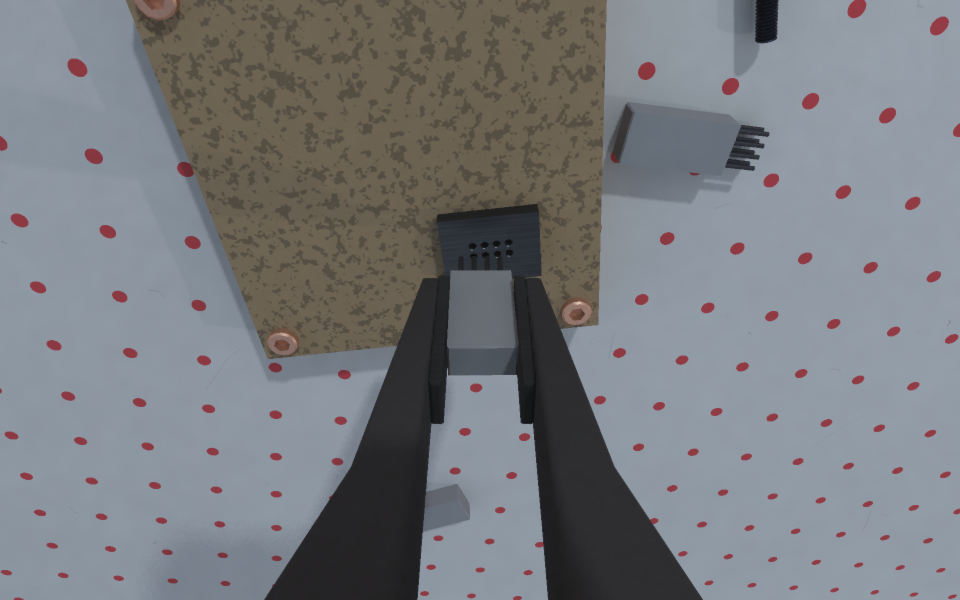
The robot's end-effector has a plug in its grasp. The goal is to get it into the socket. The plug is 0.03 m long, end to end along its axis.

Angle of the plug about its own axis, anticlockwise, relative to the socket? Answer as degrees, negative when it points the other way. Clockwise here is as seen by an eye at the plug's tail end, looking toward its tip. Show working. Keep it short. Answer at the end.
Across its tip, its midline runs from (459, 263) to (501, 263)
Matched to the socket, that would run from (459, 265) to (501, 261)
So it's rolled about 5° clockwise
Answer: -5

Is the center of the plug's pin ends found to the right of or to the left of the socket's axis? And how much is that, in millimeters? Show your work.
Tip at (480, 263), socket at (491, 250)
Gap along the axis ≈ 8.6 mm
Pushed straight in, it lands at (478, 241)
Its miss has a component of 11.8 px to the left
Scale that way ≈ 4.76 px/mm
Offset = 11.8 / 4.76 = 2.5 mm
Answer: 2.5 mm left

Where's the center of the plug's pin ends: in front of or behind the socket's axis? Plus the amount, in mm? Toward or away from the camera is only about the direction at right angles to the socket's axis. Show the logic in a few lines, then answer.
Tip at (480, 263), socket at (491, 250)
Gap along the axis ≈ 8.6 mm
Pushed straight in, it lands at (478, 241)
Its miss has a component of 10.0 px toward the viewer
Scale that way ≈ 4.08 px/mm
Offset = 10.0 / 4.08 = 2.5 mm
Answer: 2.5 mm in front

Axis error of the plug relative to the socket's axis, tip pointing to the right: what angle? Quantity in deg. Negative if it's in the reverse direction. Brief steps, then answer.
Tip at (480, 263)
30 mm back along its center line: (482, 361)
If it were straight, that would be at (489, 366)
The difference has a component of 6.4 px to the left
At about 6.32 px/mm, that's 6.4 / 6.32 = 1.0 mm
Its tail end leans asin(1.0 / 30) = 2° that way, so its tip points to the right
Answer: 2

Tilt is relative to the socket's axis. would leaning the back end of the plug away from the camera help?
yes

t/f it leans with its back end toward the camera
true
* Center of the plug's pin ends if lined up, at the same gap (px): (493, 272)
